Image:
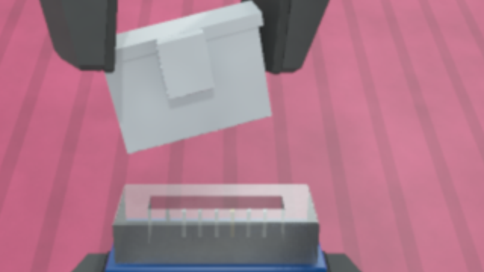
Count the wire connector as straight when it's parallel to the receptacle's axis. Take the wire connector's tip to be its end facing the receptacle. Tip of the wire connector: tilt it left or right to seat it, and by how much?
Left by 10°
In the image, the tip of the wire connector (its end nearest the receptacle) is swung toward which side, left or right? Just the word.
right
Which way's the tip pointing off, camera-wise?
Away from the camera.
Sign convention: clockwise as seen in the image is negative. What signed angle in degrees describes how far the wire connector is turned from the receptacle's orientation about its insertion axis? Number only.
12
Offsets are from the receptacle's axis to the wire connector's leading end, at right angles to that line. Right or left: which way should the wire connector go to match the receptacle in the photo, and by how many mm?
Right, 3 mm
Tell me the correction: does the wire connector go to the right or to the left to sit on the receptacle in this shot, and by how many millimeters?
To the right, 3 millimeters
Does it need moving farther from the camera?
Yes.
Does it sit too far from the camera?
No.
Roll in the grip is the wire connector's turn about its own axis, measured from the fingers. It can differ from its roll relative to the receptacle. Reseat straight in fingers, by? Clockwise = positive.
-14°
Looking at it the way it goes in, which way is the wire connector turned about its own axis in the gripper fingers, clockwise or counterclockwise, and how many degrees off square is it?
14° clockwise
